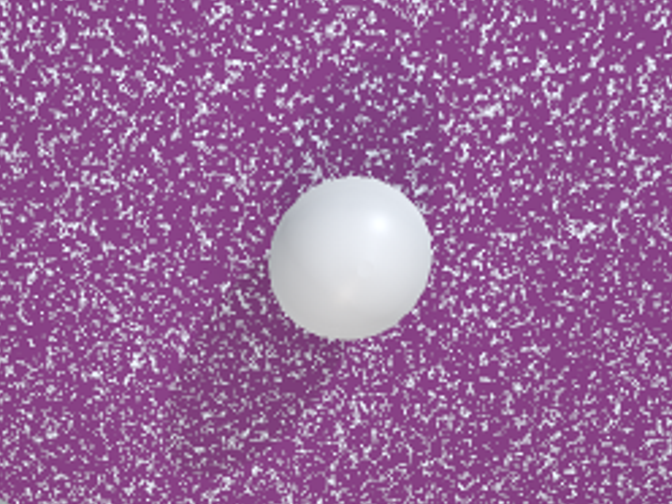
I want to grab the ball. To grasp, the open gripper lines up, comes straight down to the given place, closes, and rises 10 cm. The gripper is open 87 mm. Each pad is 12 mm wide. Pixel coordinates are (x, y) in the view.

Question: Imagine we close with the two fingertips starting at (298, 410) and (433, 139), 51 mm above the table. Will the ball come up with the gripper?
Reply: No
